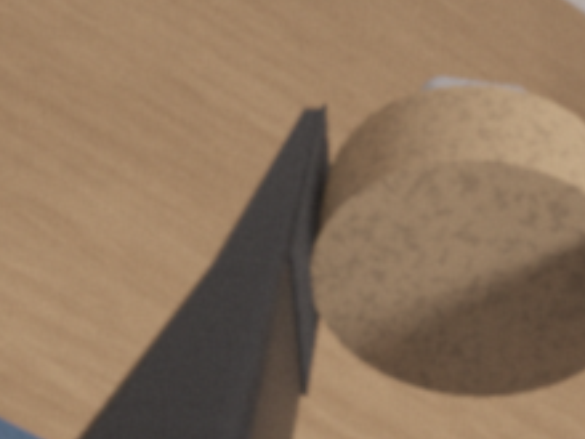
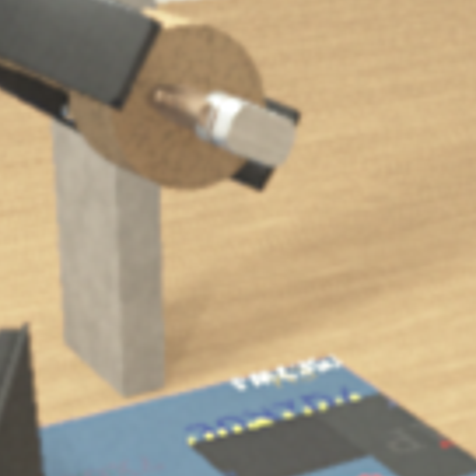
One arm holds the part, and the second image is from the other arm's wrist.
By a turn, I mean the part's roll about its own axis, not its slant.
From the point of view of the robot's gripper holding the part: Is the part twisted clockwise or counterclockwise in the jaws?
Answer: Clockwise

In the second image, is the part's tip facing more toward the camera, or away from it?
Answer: Toward

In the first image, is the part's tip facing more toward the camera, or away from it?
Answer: Away
